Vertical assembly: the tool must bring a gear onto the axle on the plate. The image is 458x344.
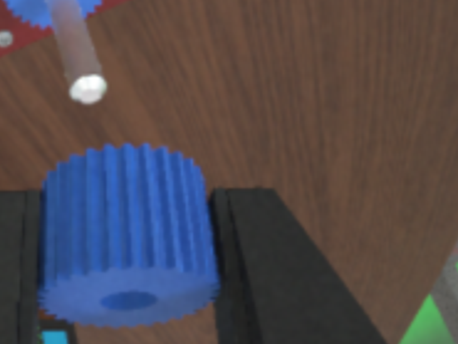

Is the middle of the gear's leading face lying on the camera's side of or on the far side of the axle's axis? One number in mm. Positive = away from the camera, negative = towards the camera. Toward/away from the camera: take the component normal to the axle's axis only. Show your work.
Leading end at x=122, y=190, axle at x=90, y=95
Gap along the axis ≈ 17.3 mm
Pushed straight on, it lands at x=94, y=99
Its miss has a component of 4.8 px away from the camera
Scale that way ≈ 4.58 px/mm
Offset = 4.8 / 4.58 = 1.0 mm
Answer: 1.0
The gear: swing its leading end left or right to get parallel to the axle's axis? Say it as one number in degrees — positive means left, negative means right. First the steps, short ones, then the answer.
Leading end at x=122, y=190
10 mm back along its center line: x=126, y=260
If it were straight, that would be at x=142, y=256
The difference has a component of 16.4 px left
At about 8.36 px/mm, that's 16.4 / 8.36 = 2.0 mm
Its back end leans asin(2.0 / 10) = 12° that way, so its leading end points right
Answer: 12
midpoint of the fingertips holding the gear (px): x=124, y=203
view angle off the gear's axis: 59 degrees
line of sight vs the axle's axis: 46 degrees
